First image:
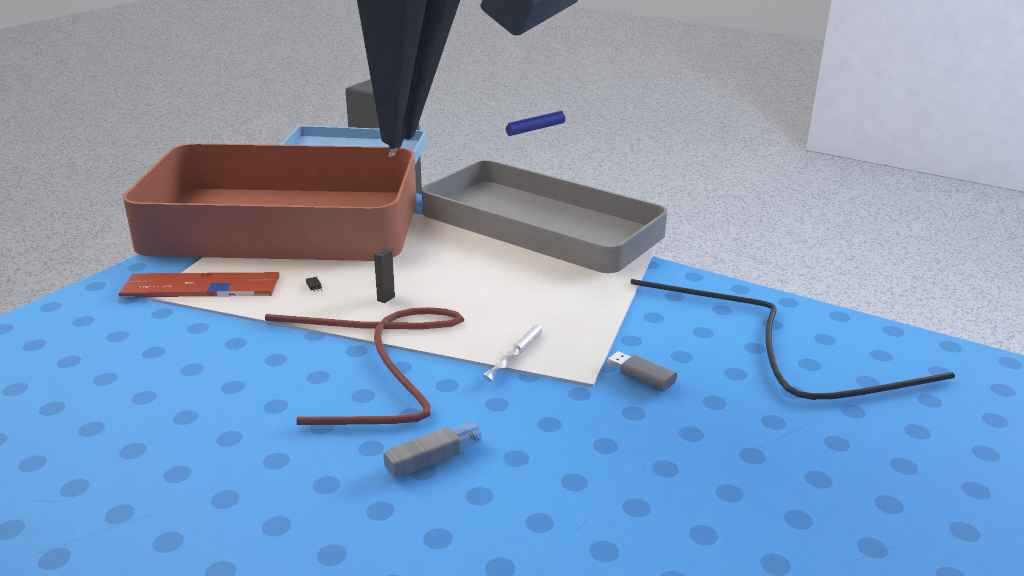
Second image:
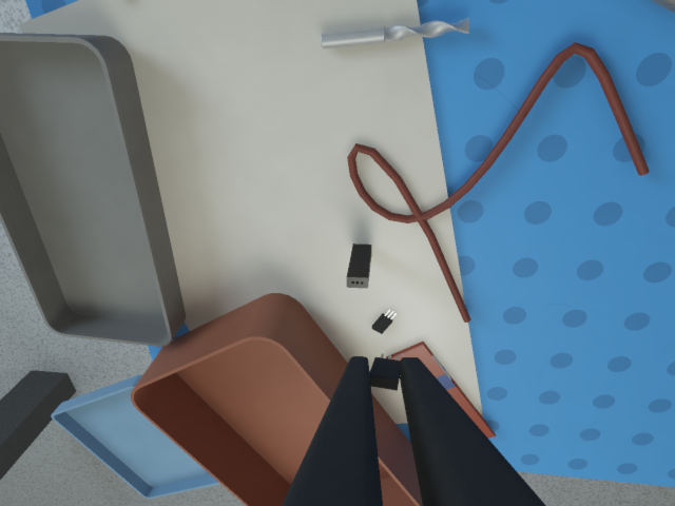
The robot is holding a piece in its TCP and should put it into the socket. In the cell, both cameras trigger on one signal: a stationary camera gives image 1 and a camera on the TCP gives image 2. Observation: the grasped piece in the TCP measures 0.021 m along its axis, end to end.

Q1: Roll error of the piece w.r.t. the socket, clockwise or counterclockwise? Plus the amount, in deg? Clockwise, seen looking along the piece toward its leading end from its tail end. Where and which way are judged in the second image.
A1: Hard to tell from this view: somewhere between 16° clockwise and 13° counterclockwise. I'd look again from closer, or from another side.
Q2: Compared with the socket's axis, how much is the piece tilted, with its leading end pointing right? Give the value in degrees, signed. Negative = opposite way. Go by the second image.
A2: +7
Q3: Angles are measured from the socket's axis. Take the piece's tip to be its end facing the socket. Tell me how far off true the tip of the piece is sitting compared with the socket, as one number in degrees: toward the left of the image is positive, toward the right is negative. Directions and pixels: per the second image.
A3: -7°
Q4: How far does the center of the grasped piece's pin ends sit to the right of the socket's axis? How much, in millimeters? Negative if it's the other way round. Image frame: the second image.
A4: +17
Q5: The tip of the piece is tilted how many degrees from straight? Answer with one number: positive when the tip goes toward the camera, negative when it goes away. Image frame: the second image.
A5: -22°
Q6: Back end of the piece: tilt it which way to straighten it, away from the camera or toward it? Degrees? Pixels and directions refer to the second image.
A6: Away from the camera, 22°
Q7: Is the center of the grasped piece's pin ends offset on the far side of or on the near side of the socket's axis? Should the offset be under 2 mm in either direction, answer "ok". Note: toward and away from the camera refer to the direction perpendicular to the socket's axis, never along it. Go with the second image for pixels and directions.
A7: near side
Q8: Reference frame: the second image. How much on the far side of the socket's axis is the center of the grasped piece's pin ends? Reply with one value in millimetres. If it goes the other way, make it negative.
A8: -30
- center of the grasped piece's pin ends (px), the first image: [391, 155]
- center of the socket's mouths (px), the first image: [383, 252]
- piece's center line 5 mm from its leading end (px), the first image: [393, 149]
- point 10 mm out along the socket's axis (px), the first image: [382, 239]
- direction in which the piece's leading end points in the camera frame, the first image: [-0.37, 0.75, 0.55]
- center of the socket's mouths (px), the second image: [357, 282]
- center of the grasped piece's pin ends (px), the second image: [390, 355]
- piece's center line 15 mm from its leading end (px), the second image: [385, 374]
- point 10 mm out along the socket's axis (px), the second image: [355, 293]
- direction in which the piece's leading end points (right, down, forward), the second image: [0.23, -0.13, 0.96]
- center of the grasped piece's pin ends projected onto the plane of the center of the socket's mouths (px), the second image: [392, 238]
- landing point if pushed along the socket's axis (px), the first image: [398, 272]
